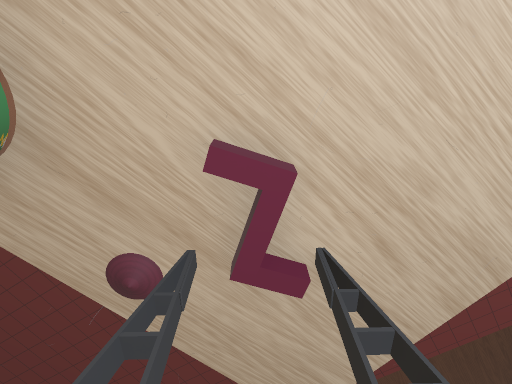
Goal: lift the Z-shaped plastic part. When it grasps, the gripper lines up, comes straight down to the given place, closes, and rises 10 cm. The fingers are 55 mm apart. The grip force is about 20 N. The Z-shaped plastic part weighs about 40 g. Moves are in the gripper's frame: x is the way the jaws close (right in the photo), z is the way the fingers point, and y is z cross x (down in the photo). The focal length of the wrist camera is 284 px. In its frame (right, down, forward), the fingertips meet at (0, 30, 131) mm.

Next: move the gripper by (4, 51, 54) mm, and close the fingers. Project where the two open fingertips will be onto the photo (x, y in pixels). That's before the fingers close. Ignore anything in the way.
(222, 273) and (300, 272)

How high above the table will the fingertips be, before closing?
6 mm

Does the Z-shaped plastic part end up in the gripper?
No

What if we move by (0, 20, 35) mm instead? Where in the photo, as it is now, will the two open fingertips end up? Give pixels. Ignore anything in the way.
(210, 252) and (301, 250)

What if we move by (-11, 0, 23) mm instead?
(182, 233) and (285, 232)

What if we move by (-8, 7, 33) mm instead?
(194, 234) and (289, 233)

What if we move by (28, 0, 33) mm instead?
(255, 223) and (351, 222)
